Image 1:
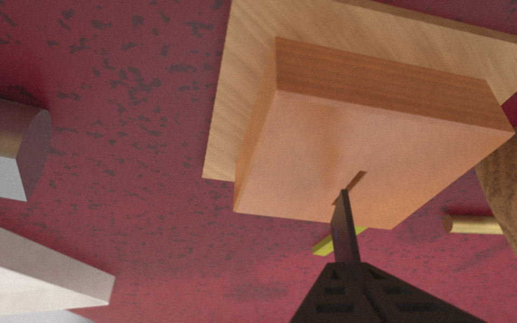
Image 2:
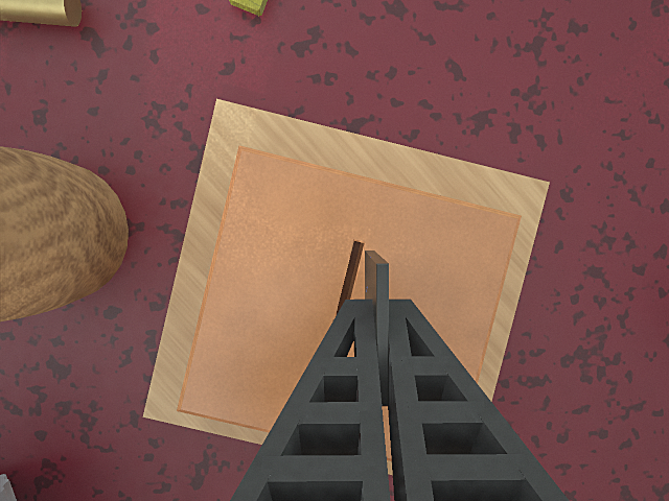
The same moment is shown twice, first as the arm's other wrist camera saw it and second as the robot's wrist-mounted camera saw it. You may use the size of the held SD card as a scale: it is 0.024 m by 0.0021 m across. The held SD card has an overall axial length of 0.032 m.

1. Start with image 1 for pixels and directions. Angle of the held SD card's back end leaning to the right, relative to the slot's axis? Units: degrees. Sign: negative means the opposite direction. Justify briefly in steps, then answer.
Leading end at (337, 207)
20 mm back along its center line: (347, 265)
If it were straight, that would be at (346, 265)
The difference has a component of 1.2 px to the right
At about 3.35 px/mm, that's 1.2 / 3.35 = 0.4 mm
Its back end leans asin(0.4 / 20) = 1° that way, so its leading end points to the left
Answer: 1
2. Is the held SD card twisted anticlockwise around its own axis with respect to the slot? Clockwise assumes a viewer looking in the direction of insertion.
yes
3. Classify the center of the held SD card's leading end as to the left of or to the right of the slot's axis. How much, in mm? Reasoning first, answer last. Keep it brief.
Leading end at (337, 207), slot at (347, 190)
Gap along the axis ≈ 7.8 mm
Pushed straight in, it lands at (335, 187)
Its miss has a component of 12.1 px to the left
Scale that way ≈ 2.89 px/mm
Offset = 12.1 / 2.89 = 4.2 mm
Answer: left, 4.2 mm
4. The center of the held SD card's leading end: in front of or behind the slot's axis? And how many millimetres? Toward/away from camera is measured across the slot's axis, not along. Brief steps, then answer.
Leading end at (337, 207), slot at (347, 190)
Gap along the axis ≈ 7.8 mm
Pushed straight in, it lands at (335, 187)
Its miss has a component of 4.1 px toward the viewer
Scale that way ≈ 1.42 px/mm
Offset = 4.1 / 1.42 = 2.9 mm
Answer: in front, 2.9 mm
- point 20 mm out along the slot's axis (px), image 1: (356, 243)
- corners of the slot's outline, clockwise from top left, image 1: (360, 171), (367, 172), (337, 206), (331, 205)
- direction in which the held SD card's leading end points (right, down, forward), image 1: [0.00, -0.80, 0.60]
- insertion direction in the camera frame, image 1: [0.01, -0.81, 0.58]
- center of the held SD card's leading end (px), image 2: (369, 302)
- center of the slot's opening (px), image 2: (347, 290)
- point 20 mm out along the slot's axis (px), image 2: (350, 303)
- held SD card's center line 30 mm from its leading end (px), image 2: (381, 333)
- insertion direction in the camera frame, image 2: [-0.01, -0.05, 1.00]
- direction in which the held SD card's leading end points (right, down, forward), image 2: [0.00, -0.07, 1.00]
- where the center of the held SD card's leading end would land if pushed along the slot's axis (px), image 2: (366, 297)
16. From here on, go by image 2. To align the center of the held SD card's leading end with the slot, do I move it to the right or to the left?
left
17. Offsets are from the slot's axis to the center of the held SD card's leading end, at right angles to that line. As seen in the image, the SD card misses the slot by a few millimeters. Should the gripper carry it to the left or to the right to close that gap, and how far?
To the left, 4.8 mm
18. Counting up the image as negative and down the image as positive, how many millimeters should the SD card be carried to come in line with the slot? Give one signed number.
-1.7 mm
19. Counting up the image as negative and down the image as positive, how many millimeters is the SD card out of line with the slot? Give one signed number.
+1.7 mm
